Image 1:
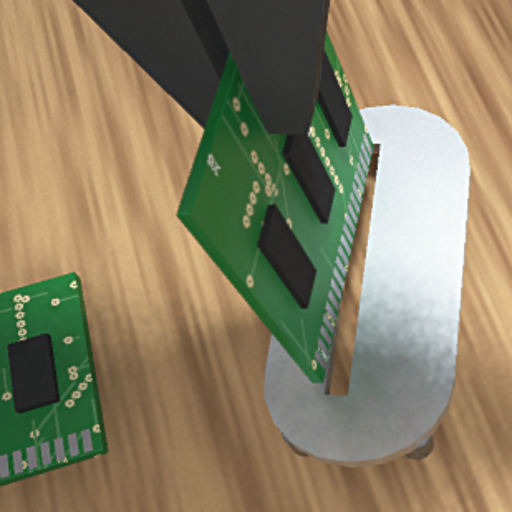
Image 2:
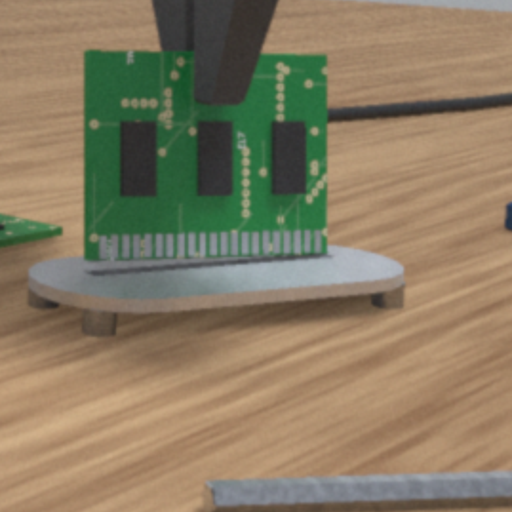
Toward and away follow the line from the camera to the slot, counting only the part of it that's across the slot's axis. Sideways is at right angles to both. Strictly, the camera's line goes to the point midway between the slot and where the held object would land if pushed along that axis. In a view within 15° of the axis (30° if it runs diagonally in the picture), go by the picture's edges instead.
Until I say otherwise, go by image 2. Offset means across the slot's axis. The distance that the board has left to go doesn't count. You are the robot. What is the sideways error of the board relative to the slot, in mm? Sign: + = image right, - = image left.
-0.7 mm
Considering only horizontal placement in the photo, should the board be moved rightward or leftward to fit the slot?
It should be moved rightward.
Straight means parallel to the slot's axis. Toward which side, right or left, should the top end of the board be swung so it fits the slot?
right
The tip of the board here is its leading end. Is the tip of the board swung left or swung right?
It's swung right.
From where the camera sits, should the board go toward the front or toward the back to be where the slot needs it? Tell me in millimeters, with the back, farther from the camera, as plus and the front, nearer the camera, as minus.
-1.0 mm
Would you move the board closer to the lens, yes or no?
Yes
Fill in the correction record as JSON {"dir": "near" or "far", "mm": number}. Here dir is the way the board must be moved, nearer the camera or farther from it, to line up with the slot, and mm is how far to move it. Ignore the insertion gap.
{"dir": "near", "mm": 1.0}
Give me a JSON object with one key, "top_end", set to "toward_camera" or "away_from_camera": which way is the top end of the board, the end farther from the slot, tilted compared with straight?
{"top_end": "away_from_camera"}
